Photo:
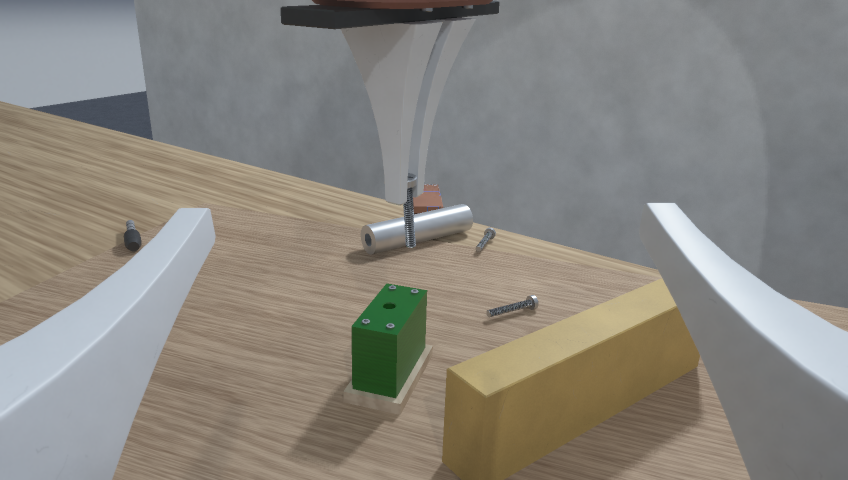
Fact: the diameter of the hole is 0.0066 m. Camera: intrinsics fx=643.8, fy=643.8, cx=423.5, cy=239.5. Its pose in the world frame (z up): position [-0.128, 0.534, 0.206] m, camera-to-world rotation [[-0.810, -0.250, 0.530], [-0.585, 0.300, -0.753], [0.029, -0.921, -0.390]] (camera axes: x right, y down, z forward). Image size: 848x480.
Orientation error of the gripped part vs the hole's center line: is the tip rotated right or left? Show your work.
Tip at [410, 245]
30 mm back along its center line: [407, 190]
If it were straight, that would be at [412, 187]
The difference has a component of 4.9 px left
At about 2.13 px/mm, that's 4.9 / 2.13 = 2.3 mm
Its back end leans asin(2.3 / 30) = 4° that way, so its tip points right
Answer: Right

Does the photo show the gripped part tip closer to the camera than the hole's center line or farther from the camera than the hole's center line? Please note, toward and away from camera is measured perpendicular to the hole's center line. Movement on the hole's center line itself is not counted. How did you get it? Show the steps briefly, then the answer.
Tip at [410, 245], hole at [389, 305]
Gap along the axis ≈ 37.2 mm
Pushed straight in, it lands at [409, 312]
Its miss has a component of 6.5 px closer to the camera
Scale that way ≈ 0.95 px/mm
Offset = 6.5 / 0.95 = 6.8 mm
Answer: Closer

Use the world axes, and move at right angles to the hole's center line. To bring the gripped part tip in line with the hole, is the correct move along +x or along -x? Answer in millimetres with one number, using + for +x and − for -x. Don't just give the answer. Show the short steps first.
Move right ≈ -10.4 mm, along [-0.79, -0.61, 0.00]
Move farther from the camera ≈ 6.9 mm, along [0.61, -0.79, 0.00]
x: -10.4 × -0.79 + 6.9 × 0.61 = 12.4 mm
Answer: 12.4

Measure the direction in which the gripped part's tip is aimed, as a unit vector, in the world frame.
[0.02, -0.15, -0.99]

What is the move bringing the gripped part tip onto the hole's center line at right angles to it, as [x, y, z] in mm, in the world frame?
[12.5, 0.8, 0.0]

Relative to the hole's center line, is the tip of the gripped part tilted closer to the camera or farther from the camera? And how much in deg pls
Farther, 7 degrees

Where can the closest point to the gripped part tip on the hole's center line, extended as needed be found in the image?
[389, 239]
